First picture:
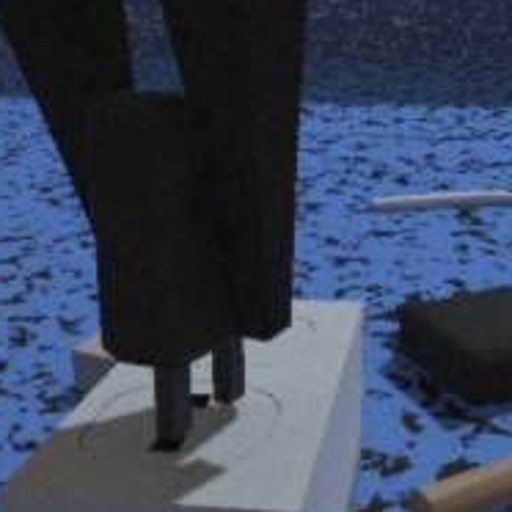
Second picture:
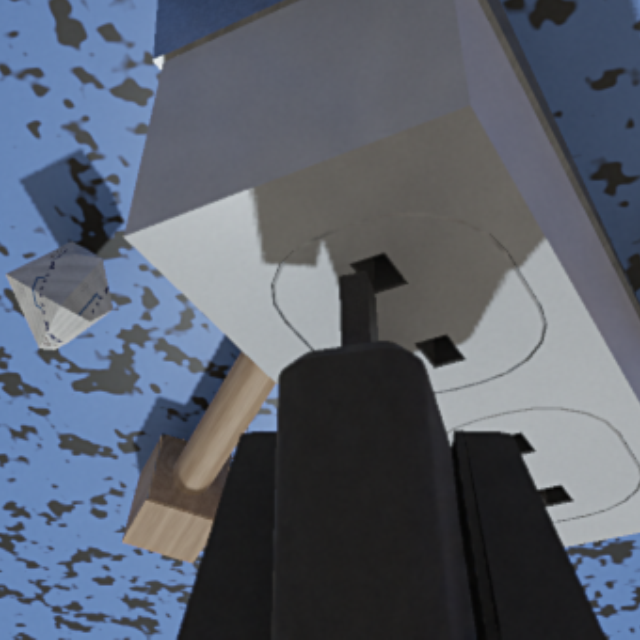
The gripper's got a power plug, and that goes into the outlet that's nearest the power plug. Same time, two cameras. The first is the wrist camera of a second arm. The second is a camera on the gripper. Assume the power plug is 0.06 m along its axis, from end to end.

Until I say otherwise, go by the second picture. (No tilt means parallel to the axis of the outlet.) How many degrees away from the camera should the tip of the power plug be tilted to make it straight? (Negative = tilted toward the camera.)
3°
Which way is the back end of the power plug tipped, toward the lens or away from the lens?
Away from the lens
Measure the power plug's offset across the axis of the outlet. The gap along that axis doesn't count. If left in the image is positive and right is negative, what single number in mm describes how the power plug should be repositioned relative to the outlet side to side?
-6 mm
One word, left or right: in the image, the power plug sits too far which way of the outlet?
left
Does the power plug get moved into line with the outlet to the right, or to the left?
right
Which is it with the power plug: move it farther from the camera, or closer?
Move it farther from the camera, 1 mm.
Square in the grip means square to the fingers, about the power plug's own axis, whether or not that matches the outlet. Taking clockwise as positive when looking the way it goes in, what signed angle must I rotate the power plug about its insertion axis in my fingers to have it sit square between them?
14°
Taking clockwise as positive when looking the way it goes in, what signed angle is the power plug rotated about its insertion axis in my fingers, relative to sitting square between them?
-14°
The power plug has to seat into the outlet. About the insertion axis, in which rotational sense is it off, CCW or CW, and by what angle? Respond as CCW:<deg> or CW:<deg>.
CW:15
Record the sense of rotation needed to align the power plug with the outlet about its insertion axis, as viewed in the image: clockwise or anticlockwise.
anticlockwise
